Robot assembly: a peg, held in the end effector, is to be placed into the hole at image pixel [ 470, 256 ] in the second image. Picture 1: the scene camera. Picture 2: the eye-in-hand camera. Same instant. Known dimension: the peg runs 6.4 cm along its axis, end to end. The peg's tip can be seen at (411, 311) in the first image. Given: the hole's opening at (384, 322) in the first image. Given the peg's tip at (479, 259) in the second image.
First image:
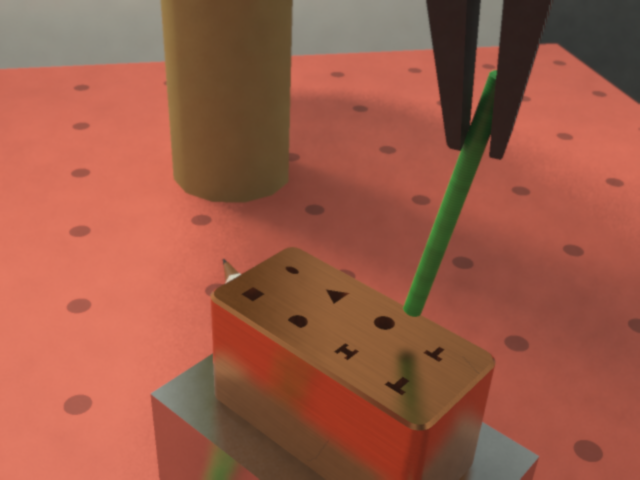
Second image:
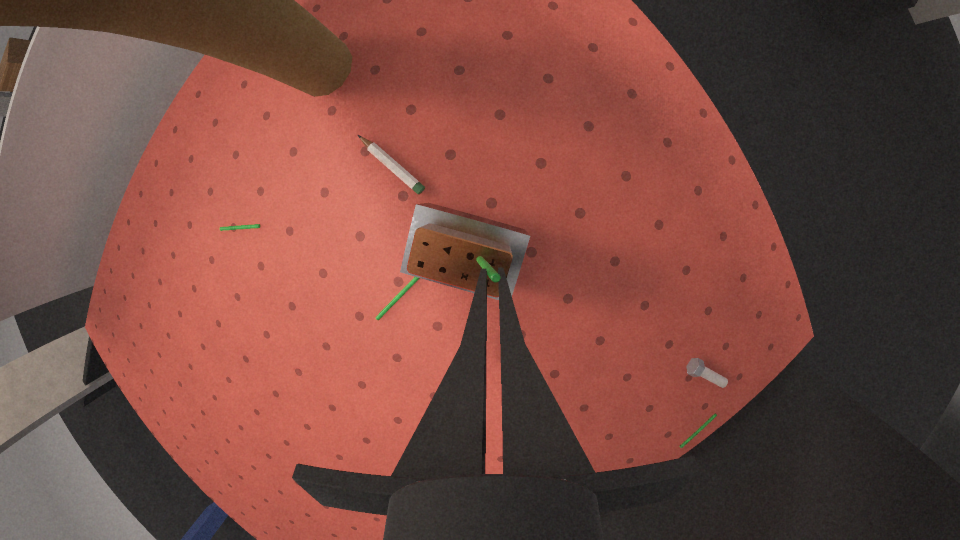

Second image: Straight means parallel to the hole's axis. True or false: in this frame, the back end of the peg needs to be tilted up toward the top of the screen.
False
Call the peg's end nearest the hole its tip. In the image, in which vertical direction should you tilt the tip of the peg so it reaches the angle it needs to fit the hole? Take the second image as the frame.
Up
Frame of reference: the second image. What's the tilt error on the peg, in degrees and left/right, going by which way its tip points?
9.7° left
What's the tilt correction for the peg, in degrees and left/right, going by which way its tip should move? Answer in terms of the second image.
9.7° right
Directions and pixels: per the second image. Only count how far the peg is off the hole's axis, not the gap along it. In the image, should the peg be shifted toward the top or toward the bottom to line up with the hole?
Toward the top
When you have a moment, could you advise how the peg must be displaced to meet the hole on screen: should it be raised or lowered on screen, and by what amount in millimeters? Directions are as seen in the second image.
Raised, 0.9 mm
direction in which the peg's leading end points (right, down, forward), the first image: [-0.21, 0.79, 0.57]
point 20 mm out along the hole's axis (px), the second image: (467, 261)
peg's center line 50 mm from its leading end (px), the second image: (491, 272)
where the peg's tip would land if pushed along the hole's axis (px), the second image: (480, 257)
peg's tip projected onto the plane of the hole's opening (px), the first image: (408, 333)
